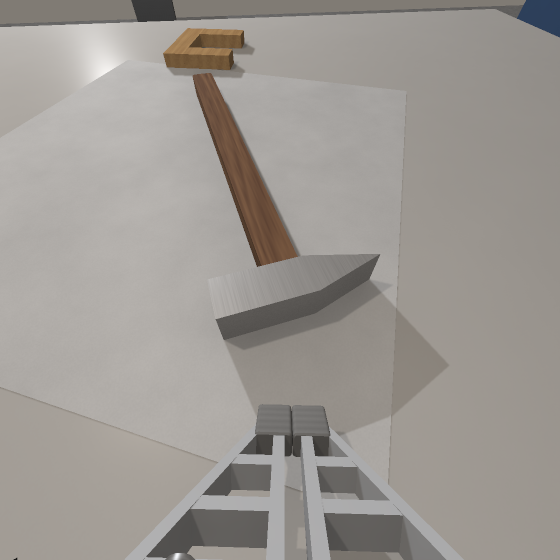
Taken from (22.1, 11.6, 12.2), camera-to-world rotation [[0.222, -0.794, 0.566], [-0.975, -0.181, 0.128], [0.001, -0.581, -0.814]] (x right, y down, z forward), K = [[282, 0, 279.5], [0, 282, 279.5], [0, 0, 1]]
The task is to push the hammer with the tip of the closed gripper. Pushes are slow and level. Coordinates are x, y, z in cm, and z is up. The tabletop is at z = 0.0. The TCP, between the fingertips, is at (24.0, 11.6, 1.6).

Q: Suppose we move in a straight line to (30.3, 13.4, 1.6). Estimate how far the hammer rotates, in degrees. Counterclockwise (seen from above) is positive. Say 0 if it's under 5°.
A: 0
